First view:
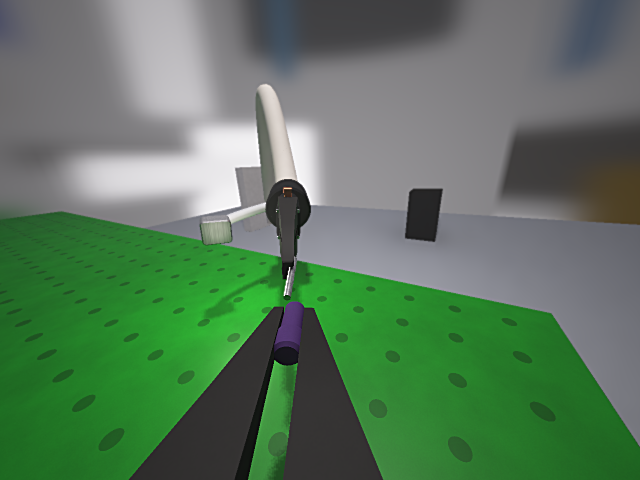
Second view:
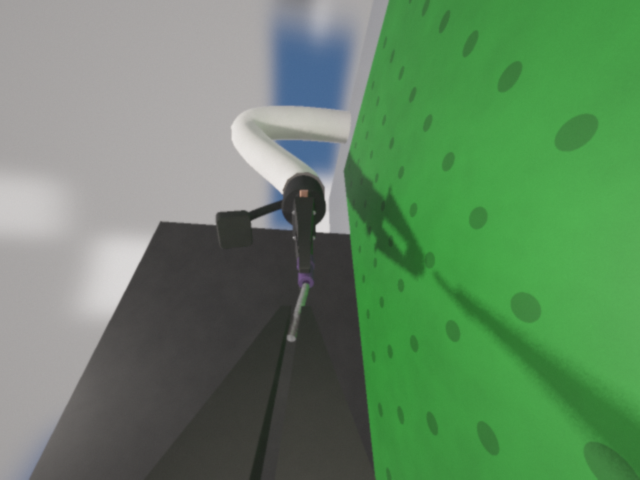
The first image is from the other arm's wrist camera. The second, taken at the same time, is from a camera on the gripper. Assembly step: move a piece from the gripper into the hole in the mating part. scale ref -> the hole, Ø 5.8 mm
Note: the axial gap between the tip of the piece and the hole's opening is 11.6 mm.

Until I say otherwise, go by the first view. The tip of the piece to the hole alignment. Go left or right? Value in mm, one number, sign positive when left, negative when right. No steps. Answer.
-7

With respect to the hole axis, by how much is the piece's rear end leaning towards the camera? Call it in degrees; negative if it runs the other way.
11
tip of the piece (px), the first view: [287, 297]
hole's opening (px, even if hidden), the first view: [295, 309]
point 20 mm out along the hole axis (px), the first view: [298, 291]
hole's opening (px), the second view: [306, 283]
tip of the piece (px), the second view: [306, 286]
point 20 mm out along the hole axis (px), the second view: [306, 301]
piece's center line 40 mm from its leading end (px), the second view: [292, 331]
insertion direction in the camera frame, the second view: [-0.07, -0.47, 0.88]
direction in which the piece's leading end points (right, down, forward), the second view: [0.13, -0.45, 0.88]
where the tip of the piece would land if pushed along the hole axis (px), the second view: [305, 276]
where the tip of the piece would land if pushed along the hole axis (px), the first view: [284, 308]

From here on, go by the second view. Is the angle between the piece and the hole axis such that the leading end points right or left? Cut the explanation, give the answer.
right

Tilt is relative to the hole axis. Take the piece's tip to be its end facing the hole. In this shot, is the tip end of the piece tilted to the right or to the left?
It's tilted to the right.
